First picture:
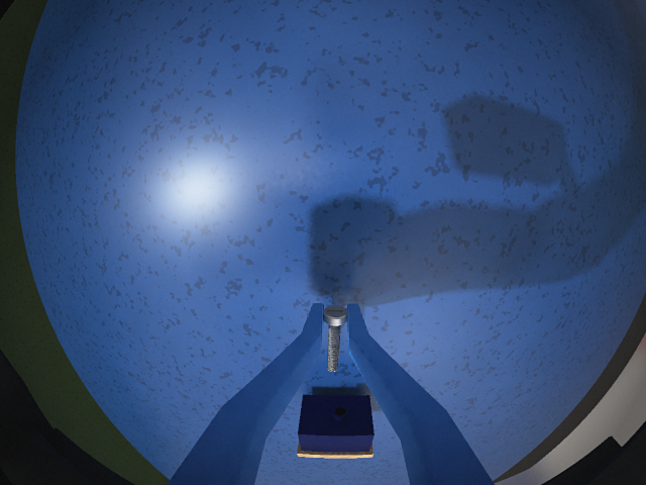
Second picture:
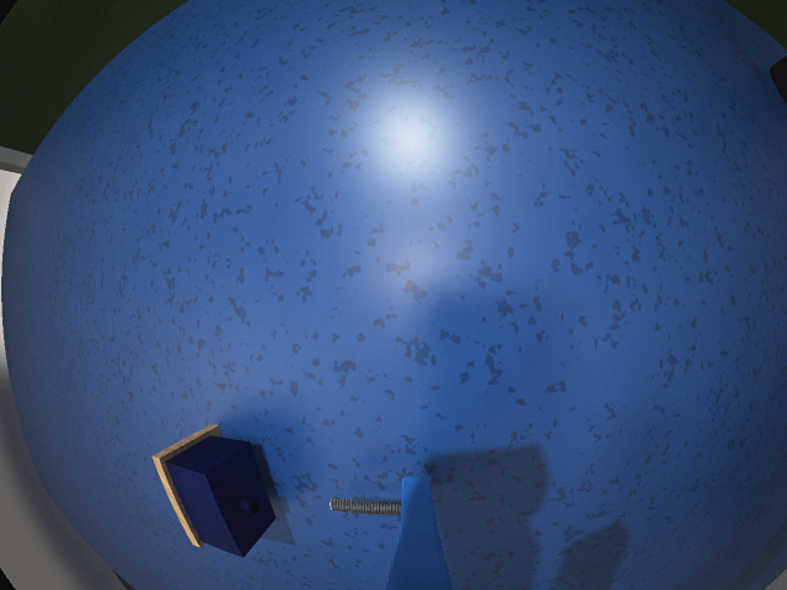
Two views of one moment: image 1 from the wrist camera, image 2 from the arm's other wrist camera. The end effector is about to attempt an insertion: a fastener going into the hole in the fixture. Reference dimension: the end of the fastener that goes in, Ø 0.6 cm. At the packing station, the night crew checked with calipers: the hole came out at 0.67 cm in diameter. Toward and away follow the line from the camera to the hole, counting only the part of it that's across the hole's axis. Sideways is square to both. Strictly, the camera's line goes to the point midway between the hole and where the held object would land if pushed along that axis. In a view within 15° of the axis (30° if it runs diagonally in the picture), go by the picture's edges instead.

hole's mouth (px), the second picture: (254, 507)
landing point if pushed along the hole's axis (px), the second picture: (256, 492)
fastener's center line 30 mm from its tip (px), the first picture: (334, 326)
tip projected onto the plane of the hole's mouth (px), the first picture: (331, 405)
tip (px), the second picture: (332, 503)
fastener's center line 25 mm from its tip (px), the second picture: (395, 508)
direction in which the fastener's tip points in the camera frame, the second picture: [-0.99, 0.09, 0.14]
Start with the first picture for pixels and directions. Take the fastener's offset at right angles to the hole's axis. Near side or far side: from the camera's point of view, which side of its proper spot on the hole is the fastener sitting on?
Far side
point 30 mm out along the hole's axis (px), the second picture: (315, 518)
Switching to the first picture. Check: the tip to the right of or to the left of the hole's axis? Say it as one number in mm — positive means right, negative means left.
-5.4
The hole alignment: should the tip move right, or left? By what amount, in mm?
right, 5.4 mm
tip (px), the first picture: (332, 368)
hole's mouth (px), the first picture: (340, 411)
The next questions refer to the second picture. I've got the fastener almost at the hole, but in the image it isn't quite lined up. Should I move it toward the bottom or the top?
bottom
